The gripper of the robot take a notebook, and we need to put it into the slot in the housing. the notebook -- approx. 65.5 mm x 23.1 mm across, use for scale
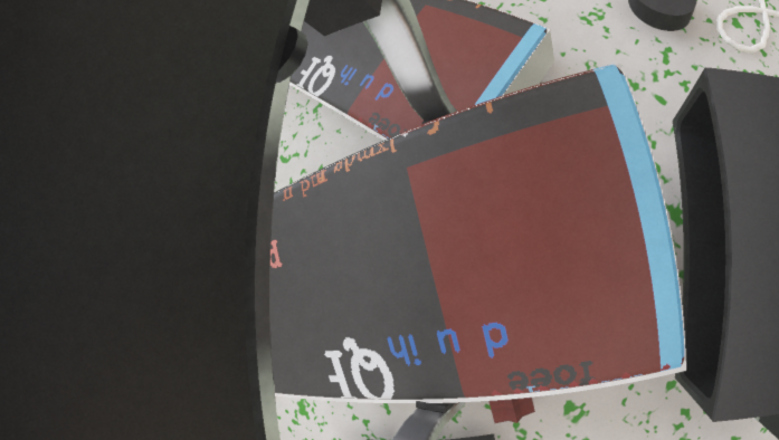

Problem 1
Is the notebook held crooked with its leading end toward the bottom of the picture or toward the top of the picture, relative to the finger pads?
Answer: up
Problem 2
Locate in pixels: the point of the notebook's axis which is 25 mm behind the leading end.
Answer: (551, 240)
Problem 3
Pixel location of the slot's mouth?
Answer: (702, 243)
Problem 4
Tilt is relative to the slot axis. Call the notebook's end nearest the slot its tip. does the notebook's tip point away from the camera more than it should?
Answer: no
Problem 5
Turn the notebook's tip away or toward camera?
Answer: away
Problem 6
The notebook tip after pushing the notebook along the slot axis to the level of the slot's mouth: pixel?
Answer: (703, 216)
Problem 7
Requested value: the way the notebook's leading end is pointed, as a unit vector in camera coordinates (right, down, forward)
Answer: [0.89, -0.22, -0.39]
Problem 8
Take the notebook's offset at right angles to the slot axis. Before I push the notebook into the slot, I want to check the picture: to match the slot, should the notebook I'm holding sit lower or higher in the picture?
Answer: lower
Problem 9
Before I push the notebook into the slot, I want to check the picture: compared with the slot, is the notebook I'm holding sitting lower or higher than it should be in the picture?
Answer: higher
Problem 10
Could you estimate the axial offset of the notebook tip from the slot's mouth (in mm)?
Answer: 12
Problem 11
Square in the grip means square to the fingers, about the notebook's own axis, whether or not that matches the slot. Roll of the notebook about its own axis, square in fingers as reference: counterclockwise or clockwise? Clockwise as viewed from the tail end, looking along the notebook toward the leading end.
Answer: clockwise
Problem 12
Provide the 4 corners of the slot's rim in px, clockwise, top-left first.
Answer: (702, 85), (709, 403), (678, 371), (675, 125)
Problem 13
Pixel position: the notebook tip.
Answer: (656, 215)
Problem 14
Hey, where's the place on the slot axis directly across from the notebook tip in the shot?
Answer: (655, 243)
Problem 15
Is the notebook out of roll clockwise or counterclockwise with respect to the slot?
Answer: clockwise
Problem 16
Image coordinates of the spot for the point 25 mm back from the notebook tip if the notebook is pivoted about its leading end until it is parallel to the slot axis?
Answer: (548, 215)
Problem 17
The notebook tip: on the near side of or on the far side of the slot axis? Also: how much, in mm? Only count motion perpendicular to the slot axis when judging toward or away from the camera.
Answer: 1 mm to the near side
